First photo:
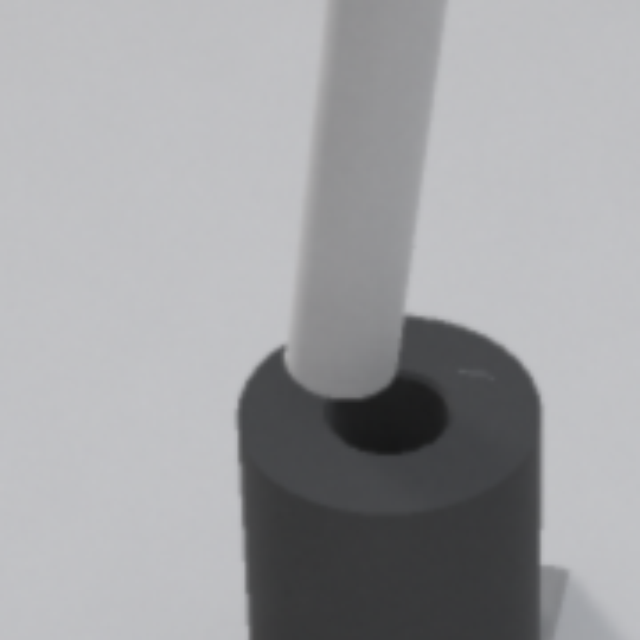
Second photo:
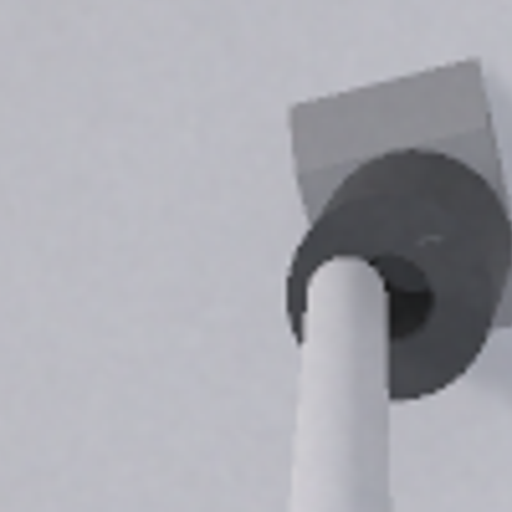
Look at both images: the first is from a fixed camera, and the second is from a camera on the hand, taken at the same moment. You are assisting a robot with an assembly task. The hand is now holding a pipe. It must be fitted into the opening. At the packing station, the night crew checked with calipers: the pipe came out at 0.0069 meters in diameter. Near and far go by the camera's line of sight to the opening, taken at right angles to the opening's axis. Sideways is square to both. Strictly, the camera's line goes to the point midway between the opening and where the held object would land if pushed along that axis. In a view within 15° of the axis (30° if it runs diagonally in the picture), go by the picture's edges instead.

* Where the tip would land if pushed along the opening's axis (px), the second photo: (350, 289)
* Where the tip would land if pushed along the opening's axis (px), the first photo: (341, 389)
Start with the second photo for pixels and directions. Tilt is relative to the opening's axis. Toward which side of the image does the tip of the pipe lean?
Left
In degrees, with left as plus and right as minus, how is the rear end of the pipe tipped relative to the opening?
-7°
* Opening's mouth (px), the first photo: (389, 411)
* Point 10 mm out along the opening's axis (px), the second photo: (375, 327)
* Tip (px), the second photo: (346, 296)
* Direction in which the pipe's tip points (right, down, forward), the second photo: [0.00, -0.43, 0.90]
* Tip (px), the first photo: (340, 359)
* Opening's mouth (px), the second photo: (389, 299)
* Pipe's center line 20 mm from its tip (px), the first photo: (372, 108)
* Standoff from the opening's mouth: 2.4 mm
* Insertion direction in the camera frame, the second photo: [0.13, -0.42, 0.90]
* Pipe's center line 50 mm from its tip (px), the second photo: (341, 469)
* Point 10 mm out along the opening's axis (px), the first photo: (386, 284)
